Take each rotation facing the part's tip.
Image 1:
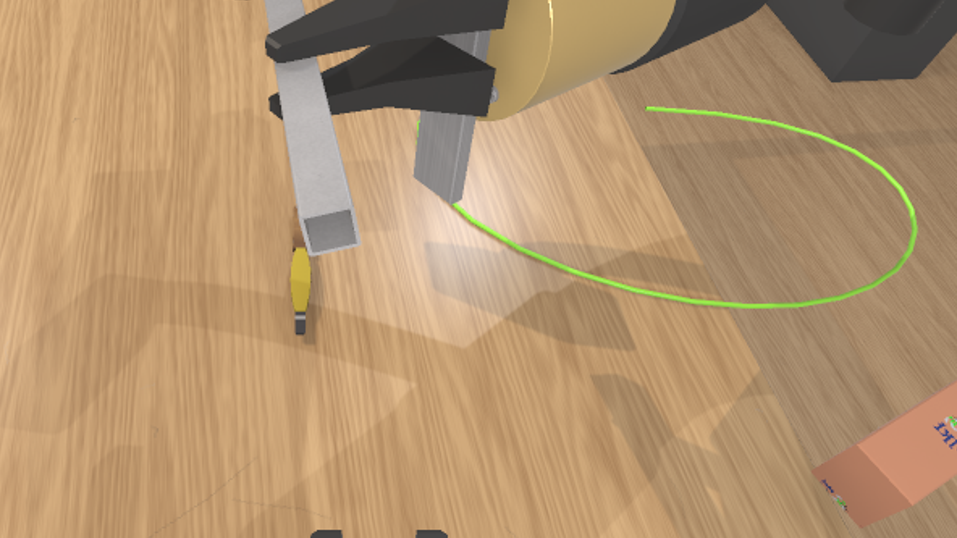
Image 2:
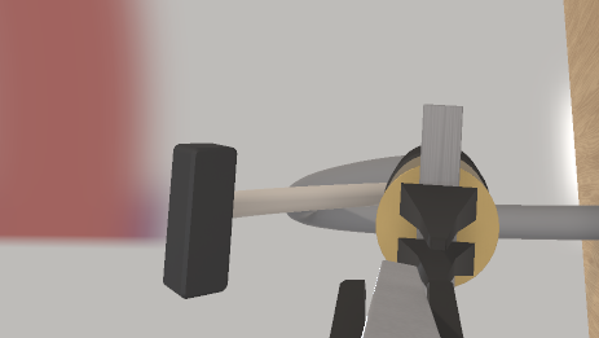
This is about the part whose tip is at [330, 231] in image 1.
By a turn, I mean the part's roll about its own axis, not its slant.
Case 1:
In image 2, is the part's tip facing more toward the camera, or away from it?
away
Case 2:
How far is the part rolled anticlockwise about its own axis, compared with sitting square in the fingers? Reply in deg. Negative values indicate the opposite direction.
+11
